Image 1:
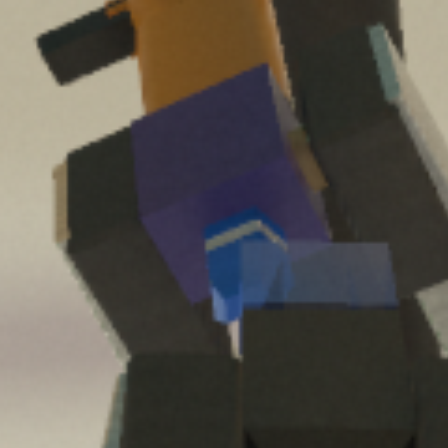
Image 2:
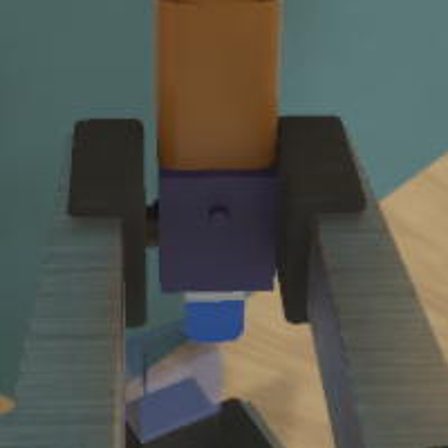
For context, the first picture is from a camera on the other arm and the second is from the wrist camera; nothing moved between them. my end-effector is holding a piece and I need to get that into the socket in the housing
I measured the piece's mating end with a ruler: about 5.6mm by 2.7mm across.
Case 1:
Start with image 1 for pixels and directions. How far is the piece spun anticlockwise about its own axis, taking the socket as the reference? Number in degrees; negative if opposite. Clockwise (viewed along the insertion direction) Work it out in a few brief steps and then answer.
Across its leading end, its midline runs from [221, 313] to [275, 291]
Matched to the socket, that would run from [218, 303] to [278, 301]
So it's rolled about 26° clockwise
Answer: -26

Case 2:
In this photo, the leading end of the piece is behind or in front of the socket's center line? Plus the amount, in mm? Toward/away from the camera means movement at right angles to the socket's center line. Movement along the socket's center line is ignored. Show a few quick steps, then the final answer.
Image 1: leading end at [248, 302], socket at [312, 282]
Image 2: leading end at [213, 336], socket at [167, 346]
Let g be the gap along the axis, d the offset away from image 1's camera, and s the offset to the right in image 1
s ≈ -4.1 mm
In image 1 it looks -0.9 mm out along the axis: 0.44 g - 0.9 d - 0.03 s = -0.9
In image 2 it looks 0.9 mm out along the axis: 0.67 g - 0.68 d - 0.29 s = 0.9
Solving: g = 1.4 mm, d = 1.8 mm
Answer: 1.8 mm behind

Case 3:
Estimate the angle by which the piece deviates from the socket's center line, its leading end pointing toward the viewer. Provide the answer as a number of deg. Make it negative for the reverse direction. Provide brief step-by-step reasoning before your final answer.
Leading end at [248, 302]
30 mm back along its center line: [209, 59]
If it were straight, that would be at [245, 123]
The difference has a component of 69.0 px toward the viewer
At about 12.68 px/mm, that's 69.0 / 12.68 = 5.4 mm
Its back end leans asin(5.4 / 30) = 10° that way, so its leading end points away from the viewer
Answer: -10

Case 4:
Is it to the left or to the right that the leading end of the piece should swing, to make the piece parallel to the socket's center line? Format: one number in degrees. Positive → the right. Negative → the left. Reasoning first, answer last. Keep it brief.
Leading end at [248, 302]
30 mm back along its center line: [209, 59]
If it were straight, that would be at [245, 123]
The difference has a component of 31.5 px to the left
At about 13.45 px/mm, that's 31.5 / 13.45 = 2.3 mm
Its back end leans asin(2.3 / 30) = 4° that way, so its leading end points to the right
Answer: -4
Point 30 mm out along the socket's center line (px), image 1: [298, 104]
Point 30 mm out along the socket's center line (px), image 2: [165, 97]
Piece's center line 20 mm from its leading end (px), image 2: [216, 151]
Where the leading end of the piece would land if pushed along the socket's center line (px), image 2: [213, 347]
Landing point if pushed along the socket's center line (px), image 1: [248, 313]

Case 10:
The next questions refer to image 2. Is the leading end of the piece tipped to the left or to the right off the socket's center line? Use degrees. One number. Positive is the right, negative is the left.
0
